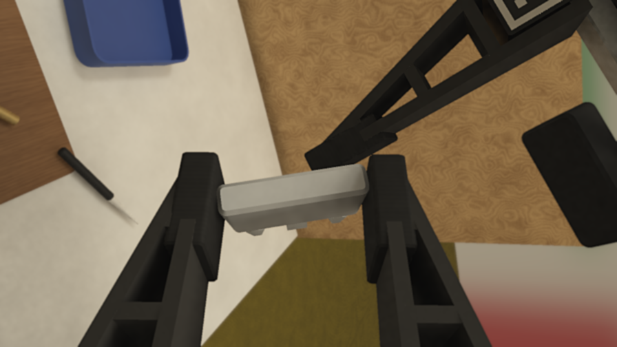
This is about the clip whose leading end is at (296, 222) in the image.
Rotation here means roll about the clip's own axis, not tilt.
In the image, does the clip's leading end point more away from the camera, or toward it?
Away
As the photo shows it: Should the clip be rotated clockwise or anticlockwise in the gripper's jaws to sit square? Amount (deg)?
Clockwise, 10°
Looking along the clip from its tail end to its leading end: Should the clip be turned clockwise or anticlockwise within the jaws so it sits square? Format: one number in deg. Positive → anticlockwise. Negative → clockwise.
-10
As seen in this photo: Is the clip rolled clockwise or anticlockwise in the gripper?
Anticlockwise
